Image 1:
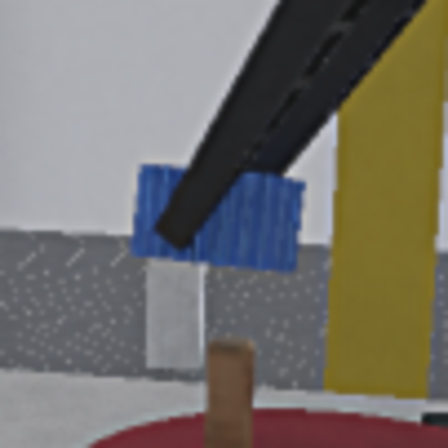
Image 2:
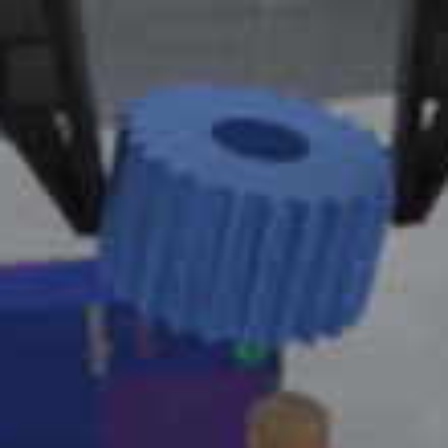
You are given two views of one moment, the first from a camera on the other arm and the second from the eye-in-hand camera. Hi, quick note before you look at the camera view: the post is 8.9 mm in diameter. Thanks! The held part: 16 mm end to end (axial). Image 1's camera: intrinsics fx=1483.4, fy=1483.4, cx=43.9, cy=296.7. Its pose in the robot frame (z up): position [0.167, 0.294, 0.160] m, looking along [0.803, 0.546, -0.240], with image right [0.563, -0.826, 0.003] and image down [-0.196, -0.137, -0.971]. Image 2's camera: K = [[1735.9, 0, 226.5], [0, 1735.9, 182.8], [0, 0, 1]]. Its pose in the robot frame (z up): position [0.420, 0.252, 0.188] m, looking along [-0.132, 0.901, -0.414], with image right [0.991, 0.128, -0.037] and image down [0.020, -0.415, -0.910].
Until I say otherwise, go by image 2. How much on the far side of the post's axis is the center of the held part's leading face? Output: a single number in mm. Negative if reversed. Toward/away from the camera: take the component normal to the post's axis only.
2

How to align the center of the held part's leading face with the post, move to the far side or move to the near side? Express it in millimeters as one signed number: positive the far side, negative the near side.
-2

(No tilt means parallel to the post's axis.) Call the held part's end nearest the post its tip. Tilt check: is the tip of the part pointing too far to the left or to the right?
left

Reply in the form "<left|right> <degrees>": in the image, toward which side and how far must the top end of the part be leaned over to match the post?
left 13

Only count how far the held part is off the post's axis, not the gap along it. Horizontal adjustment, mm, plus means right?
6 mm

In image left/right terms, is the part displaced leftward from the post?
Yes
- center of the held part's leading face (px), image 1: (212, 264)
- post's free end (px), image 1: (231, 339)
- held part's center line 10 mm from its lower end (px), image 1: (218, 208)
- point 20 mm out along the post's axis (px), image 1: (235, 232)
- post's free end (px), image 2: (288, 406)
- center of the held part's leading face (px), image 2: (231, 276)
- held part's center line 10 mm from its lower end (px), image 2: (249, 192)
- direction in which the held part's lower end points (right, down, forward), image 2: [-0.18, 0.89, 0.41]
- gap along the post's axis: 15 mm
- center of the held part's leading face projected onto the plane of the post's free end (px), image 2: (236, 398)
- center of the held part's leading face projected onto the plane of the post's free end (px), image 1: (209, 345)
